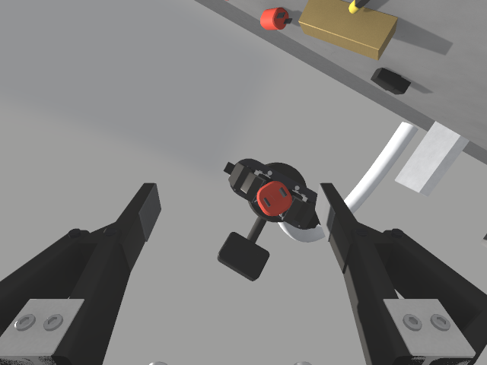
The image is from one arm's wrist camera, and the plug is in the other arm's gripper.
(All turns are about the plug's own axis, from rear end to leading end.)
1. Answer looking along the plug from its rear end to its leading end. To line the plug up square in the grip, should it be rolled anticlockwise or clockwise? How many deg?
29° clockwise
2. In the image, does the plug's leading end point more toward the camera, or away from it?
Toward
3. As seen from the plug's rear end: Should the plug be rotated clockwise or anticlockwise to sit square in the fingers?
Clockwise
